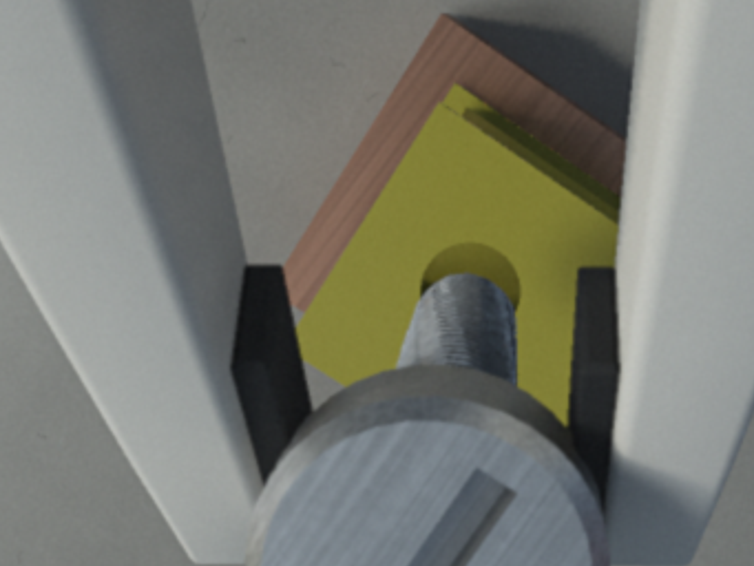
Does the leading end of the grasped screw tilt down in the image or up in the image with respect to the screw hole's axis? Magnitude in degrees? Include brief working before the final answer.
Leading end at x=465, y=322
50 mm back along its center line: x=446, y=447
If it were straight, that would be at x=444, y=454
The difference has a component of 6.6 px up in the image
At about 11.76 px/mm, that's 6.6 / 11.76 = 0.6 mm
Its rear end leans asin(0.6 / 50) = 1° that way, so its leading end points down in the image
Answer: Down, 1°
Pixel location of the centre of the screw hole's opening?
x=470, y=292
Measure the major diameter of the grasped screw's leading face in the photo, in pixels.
100 px
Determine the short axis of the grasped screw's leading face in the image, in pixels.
97 px
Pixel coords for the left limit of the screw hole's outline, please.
x=420, y=292
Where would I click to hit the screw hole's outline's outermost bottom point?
x=471, y=342
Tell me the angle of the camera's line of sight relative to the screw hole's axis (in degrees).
11°
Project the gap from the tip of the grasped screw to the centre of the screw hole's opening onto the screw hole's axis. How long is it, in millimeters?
Unclear when looking along the axis: about 15 to 34 mm. A side view would help.
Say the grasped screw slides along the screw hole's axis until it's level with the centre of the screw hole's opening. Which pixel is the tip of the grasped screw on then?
x=470, y=288
